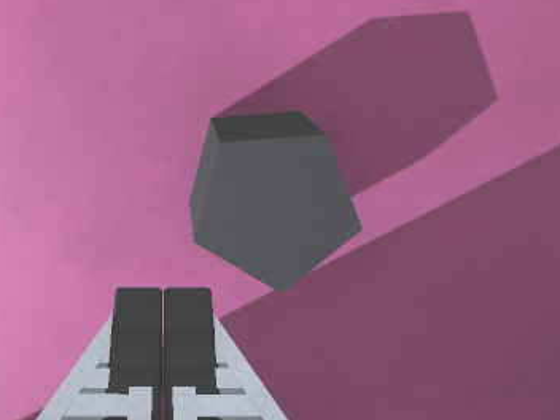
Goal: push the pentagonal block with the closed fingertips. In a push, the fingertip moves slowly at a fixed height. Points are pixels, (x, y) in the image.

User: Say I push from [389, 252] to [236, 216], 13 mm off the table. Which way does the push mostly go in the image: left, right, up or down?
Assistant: left

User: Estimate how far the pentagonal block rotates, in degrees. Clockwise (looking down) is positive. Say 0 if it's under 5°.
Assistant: 41
